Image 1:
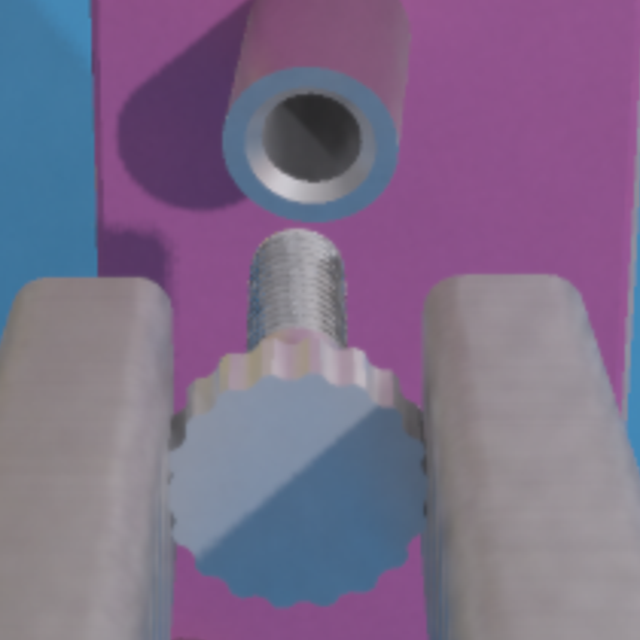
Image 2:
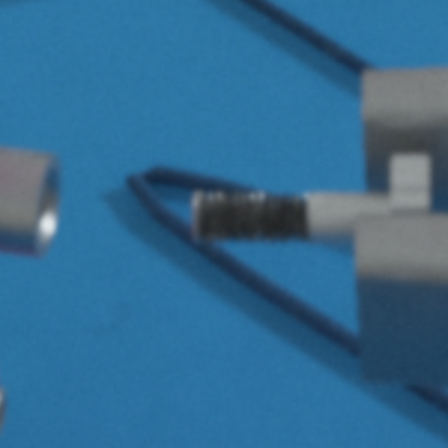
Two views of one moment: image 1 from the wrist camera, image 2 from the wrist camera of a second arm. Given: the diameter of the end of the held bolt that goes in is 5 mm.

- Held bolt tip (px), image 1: (296, 269)
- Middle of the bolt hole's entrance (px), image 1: (310, 145)
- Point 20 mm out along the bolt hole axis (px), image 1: (277, 341)
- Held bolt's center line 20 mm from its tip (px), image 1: (297, 475)
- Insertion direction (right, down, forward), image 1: [0.08, -0.39, 0.92]
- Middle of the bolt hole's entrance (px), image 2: (48, 205)
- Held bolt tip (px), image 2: (195, 217)
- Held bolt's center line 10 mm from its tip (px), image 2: (303, 218)
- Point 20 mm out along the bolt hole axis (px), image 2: (259, 232)
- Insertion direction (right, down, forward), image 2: [-0.98, -0.10, 0.18]
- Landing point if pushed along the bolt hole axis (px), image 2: (49, 199)
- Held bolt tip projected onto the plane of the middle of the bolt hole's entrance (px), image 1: (317, 139)
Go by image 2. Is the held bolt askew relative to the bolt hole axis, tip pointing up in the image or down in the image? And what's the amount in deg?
Down, 6 degrees
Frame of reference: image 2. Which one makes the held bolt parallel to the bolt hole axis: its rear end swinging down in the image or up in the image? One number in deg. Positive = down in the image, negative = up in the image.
6
